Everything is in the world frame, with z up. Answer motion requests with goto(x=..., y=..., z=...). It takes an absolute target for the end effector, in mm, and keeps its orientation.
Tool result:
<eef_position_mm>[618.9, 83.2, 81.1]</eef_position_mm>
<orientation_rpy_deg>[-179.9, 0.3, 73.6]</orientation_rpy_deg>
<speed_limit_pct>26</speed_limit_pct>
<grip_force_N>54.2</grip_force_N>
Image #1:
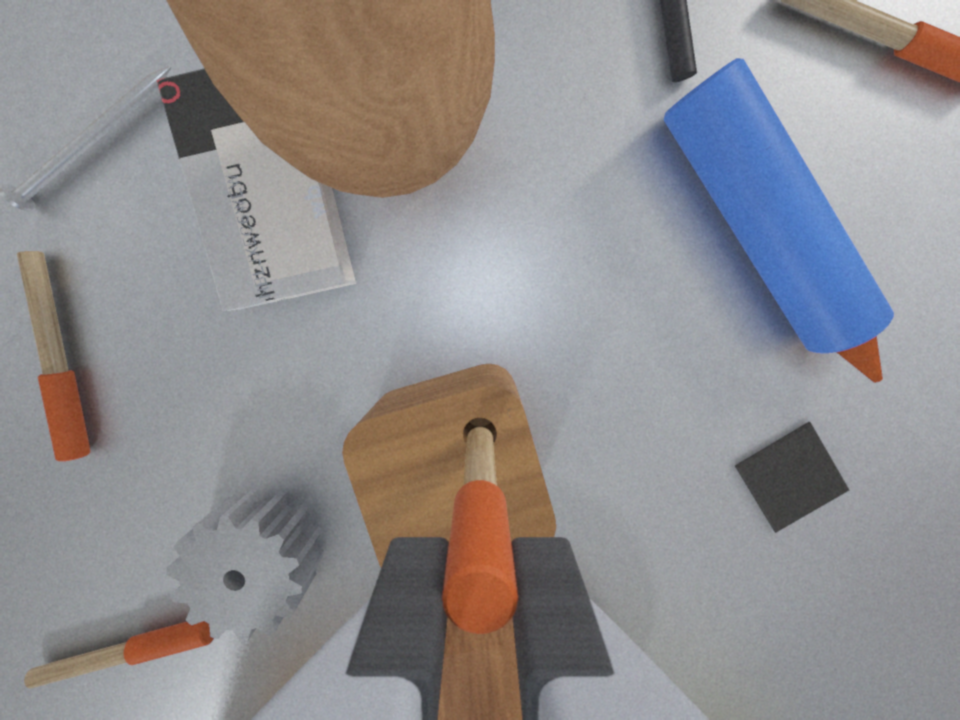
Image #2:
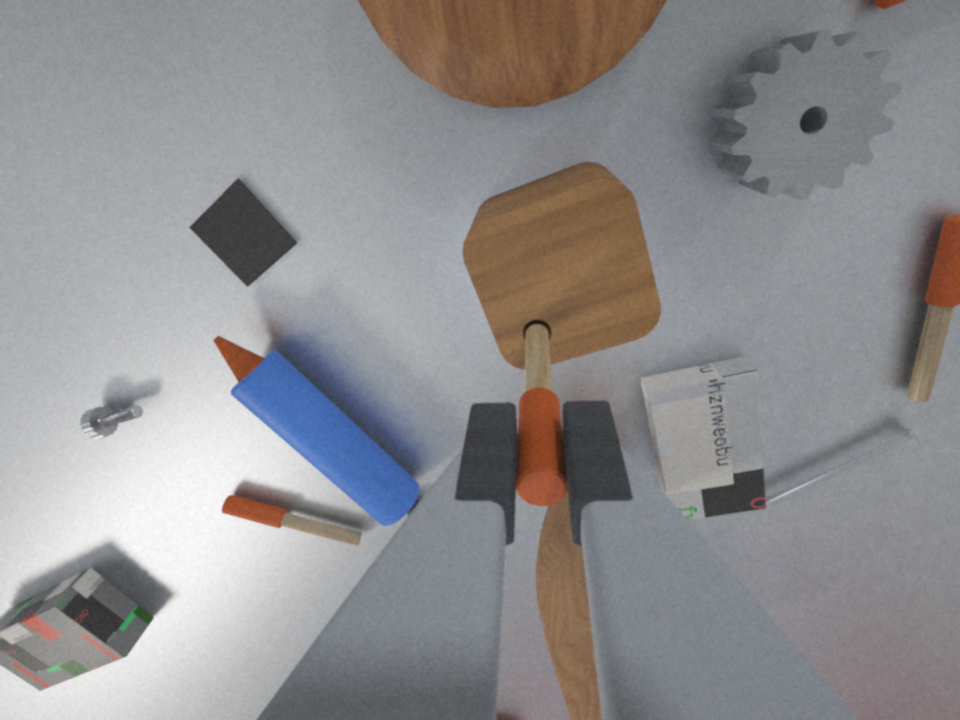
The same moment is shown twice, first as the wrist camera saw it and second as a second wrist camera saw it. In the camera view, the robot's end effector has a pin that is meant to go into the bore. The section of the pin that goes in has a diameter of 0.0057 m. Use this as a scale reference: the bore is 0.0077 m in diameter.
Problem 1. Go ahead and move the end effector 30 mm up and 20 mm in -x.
goto(x=598.9, y=83.2, z=111.1)
